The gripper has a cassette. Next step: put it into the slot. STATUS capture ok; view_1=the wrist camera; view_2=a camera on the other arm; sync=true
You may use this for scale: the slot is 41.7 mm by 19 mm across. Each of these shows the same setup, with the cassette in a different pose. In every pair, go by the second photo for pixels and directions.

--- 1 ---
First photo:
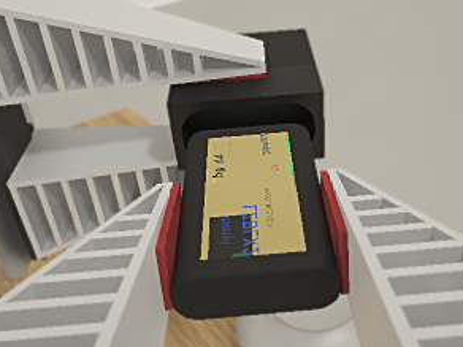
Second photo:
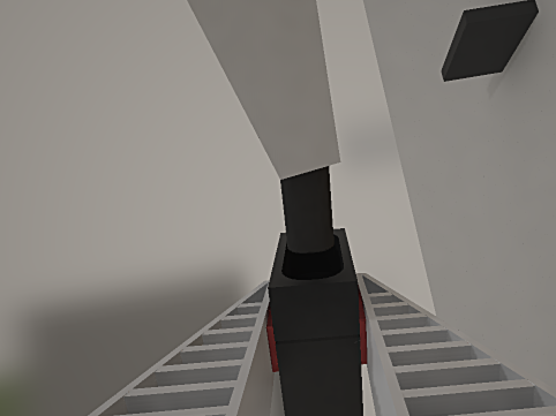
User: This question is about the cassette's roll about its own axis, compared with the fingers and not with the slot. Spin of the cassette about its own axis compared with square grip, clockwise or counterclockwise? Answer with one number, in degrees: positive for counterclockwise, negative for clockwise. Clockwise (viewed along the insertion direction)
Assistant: 0

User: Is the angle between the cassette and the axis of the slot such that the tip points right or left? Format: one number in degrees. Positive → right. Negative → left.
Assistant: 0

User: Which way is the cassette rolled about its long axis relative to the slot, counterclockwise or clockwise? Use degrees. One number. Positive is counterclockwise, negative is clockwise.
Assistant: 0

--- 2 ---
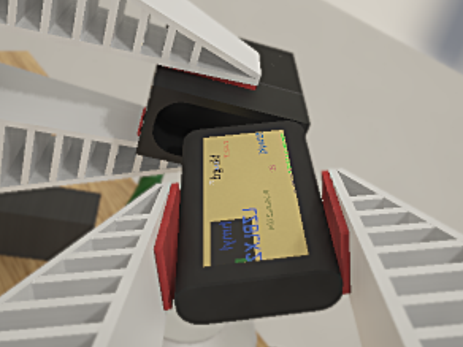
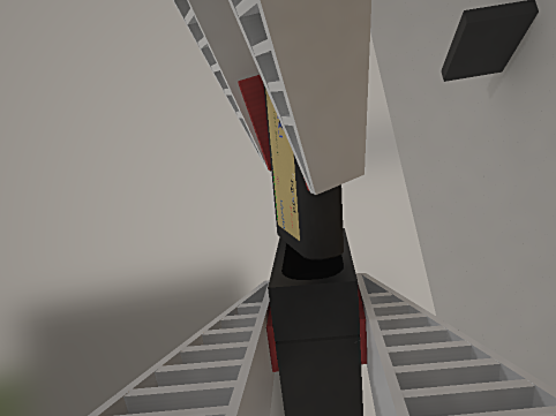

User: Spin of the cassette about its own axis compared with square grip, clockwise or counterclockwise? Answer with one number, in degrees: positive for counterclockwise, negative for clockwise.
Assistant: 0

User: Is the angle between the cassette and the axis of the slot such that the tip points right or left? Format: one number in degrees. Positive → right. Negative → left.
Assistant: -1

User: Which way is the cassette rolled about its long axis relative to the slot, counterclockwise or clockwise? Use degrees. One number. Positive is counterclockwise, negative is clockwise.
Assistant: +22
